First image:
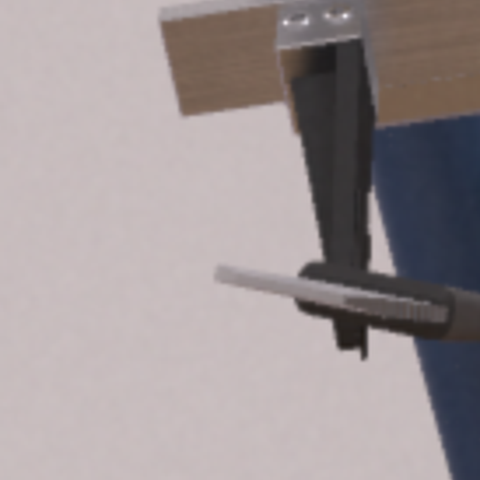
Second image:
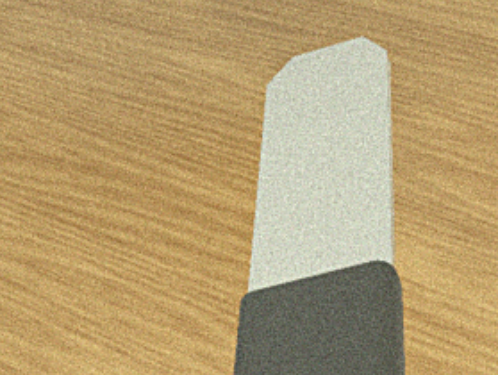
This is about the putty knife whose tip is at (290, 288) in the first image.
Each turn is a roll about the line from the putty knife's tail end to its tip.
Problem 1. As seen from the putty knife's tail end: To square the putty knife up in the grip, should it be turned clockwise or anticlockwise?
clockwise
